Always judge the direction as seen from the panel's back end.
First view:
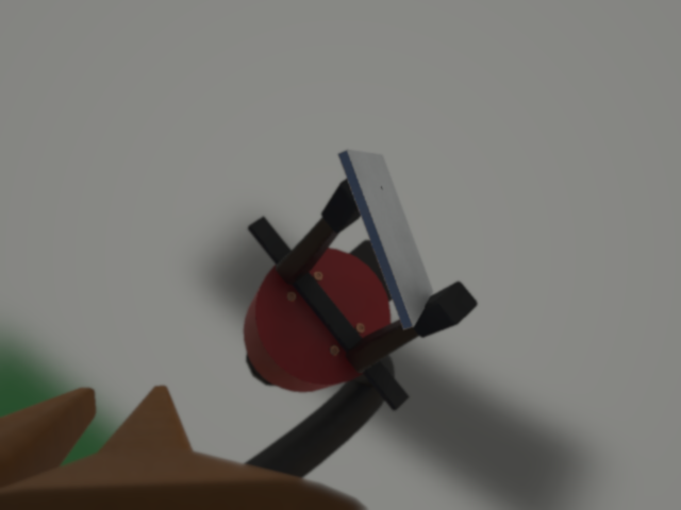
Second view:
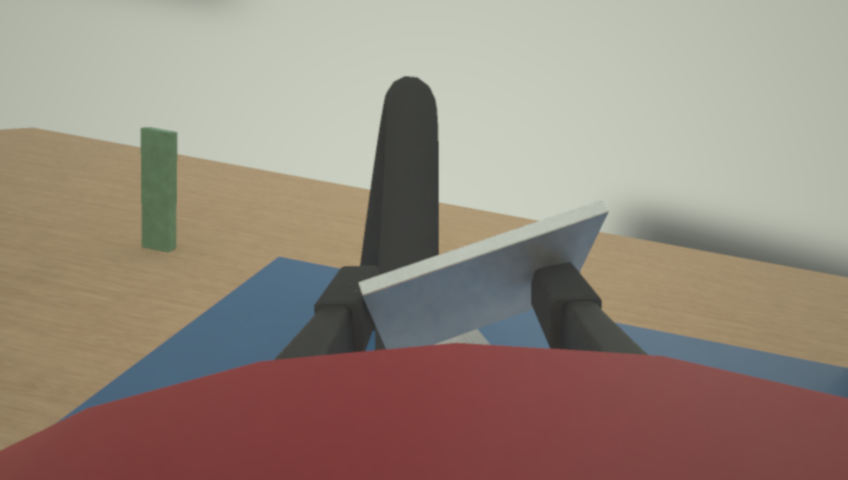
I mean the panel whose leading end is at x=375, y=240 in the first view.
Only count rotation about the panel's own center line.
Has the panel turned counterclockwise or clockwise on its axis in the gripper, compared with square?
Counterclockwise
